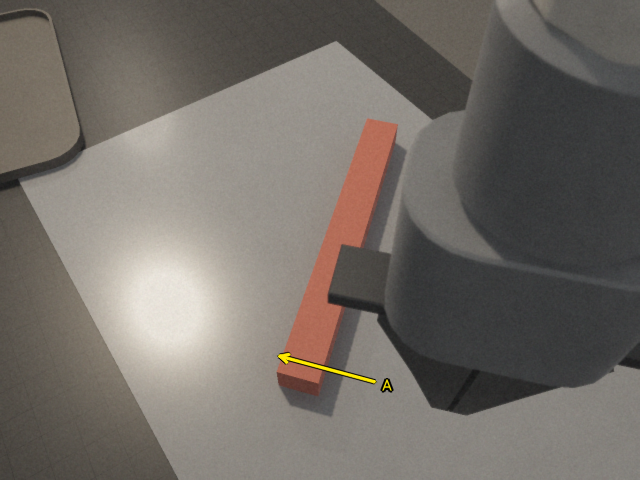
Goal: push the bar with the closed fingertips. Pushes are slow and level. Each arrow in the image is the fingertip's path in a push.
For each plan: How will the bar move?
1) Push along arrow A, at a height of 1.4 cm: It slides, and turns clockwise by about 15° (seen from above).
